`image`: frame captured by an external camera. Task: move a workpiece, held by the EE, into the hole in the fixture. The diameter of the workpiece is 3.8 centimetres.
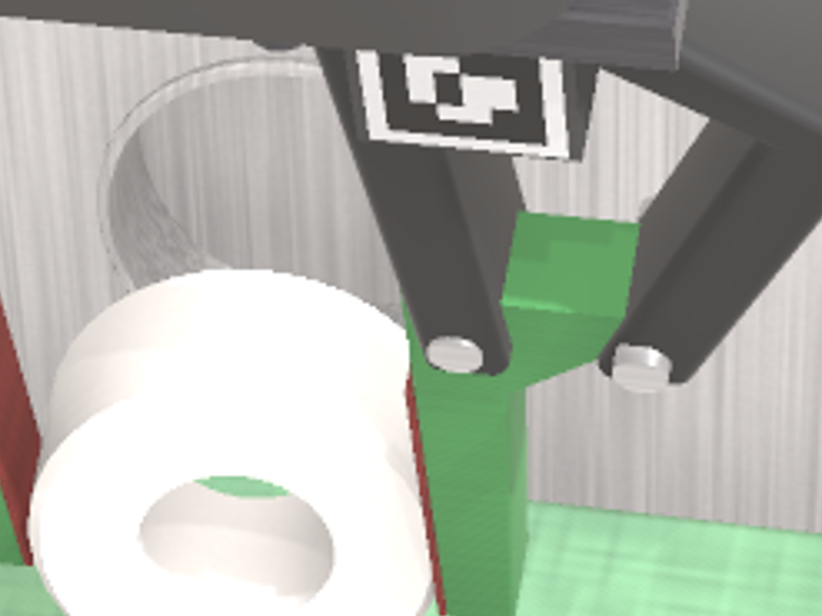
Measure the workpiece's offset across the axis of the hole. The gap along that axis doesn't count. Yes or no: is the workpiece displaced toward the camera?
No
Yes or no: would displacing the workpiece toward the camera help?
Yes
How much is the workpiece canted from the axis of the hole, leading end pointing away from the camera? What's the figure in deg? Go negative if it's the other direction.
3
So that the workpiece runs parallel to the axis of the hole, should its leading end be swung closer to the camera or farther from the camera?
Closer
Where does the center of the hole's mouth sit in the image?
(302, 235)
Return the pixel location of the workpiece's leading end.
(251, 426)
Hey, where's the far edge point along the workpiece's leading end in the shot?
(205, 568)
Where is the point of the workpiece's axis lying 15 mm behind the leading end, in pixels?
(237, 537)
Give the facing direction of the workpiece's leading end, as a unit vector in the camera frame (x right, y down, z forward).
[0.07, -0.56, 0.82]
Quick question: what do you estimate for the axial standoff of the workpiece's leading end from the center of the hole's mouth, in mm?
20.6 mm
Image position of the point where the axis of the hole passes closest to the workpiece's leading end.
(256, 375)
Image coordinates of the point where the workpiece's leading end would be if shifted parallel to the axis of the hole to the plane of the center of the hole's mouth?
(296, 286)
